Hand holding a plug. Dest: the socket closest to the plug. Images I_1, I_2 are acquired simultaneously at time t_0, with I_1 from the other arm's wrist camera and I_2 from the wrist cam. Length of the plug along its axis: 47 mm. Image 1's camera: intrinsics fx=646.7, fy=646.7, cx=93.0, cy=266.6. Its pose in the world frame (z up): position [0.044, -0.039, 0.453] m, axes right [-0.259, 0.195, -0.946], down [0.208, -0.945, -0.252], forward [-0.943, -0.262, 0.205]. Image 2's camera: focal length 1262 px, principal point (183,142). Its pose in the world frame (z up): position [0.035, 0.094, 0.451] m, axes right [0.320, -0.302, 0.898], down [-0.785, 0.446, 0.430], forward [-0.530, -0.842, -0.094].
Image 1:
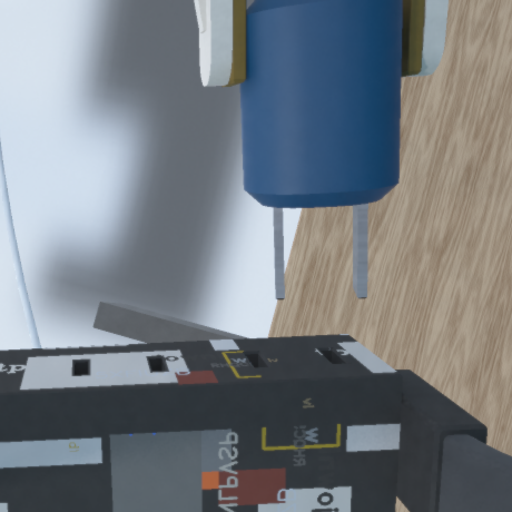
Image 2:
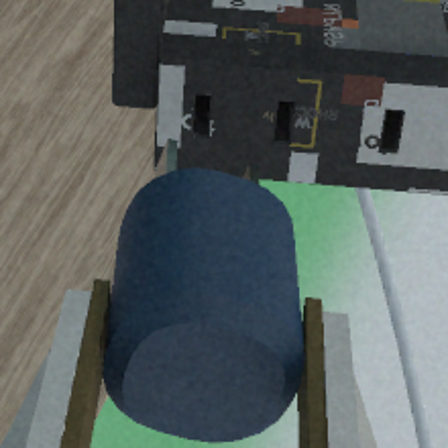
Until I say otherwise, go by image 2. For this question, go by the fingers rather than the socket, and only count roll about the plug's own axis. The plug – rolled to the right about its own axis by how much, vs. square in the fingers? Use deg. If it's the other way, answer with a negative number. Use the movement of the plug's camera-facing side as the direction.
15
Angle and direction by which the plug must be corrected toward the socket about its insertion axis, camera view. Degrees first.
15° counterclockwise
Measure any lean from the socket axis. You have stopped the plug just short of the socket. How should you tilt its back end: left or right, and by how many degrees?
Left, 2°
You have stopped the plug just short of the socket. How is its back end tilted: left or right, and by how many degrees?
Right, 2°
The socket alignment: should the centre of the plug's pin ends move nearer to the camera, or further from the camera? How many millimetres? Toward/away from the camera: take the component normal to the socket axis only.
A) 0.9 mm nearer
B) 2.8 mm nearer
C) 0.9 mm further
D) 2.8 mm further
B
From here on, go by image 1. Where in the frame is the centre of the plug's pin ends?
(319,294)
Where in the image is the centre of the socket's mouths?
(294,357)
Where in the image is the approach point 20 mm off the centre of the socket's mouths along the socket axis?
(297,238)
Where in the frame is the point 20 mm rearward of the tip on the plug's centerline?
(318,175)
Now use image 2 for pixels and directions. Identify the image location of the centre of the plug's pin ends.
(206,167)
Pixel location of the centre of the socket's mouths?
(242,119)
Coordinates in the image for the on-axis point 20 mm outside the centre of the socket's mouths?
(238,193)
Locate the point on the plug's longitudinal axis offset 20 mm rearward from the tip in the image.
(205,246)
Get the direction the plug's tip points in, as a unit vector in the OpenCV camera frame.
[0.02, -0.52, 0.85]
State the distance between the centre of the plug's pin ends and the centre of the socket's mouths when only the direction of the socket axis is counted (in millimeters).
9.8 mm
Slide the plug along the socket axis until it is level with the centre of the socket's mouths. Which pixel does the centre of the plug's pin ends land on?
(210,132)
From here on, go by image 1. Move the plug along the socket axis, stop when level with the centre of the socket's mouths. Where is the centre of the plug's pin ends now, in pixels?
(317,350)
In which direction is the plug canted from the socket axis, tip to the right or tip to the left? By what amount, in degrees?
Right, 2°
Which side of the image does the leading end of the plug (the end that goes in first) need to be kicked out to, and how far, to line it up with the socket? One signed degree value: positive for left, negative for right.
2°
